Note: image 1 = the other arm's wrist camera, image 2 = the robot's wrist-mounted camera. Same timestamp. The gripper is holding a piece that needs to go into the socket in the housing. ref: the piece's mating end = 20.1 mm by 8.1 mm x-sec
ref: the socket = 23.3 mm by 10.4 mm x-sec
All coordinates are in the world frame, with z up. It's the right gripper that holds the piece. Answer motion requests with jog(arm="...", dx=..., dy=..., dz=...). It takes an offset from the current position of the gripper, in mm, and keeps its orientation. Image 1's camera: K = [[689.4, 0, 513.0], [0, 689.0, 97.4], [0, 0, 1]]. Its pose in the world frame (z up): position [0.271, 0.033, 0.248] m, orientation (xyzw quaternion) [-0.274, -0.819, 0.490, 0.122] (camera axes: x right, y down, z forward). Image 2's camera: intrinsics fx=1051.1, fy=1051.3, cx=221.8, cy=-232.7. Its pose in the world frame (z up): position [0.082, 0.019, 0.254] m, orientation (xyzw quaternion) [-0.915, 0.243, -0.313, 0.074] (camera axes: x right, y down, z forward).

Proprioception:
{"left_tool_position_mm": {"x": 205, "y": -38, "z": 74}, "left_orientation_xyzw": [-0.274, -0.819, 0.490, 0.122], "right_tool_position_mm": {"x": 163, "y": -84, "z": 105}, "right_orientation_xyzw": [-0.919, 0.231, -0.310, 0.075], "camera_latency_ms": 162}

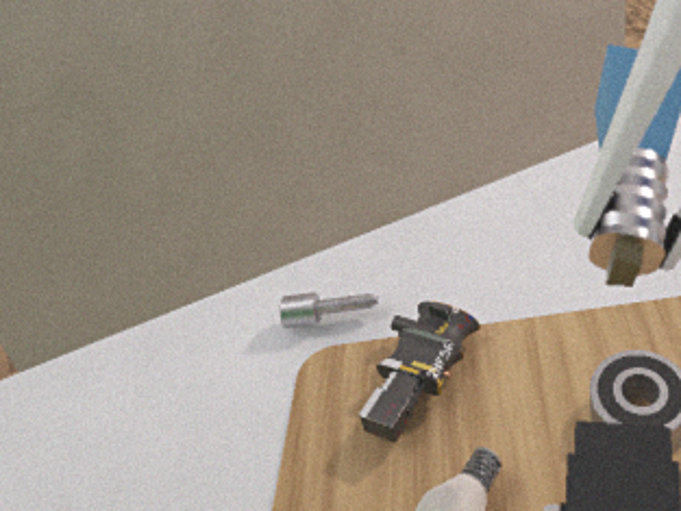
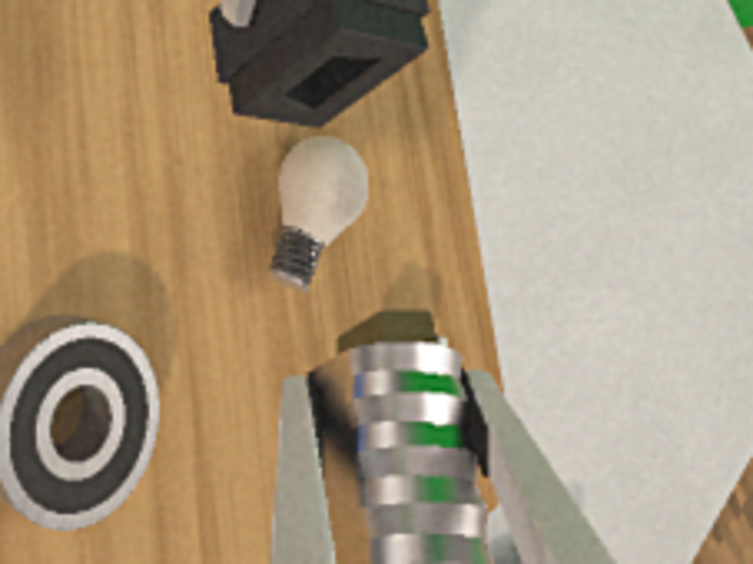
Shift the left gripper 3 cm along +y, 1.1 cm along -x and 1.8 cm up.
jog(arm="left", dx=-11, dy=30, dz=18)
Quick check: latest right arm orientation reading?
[-0.919, 0.231, -0.310, 0.075]
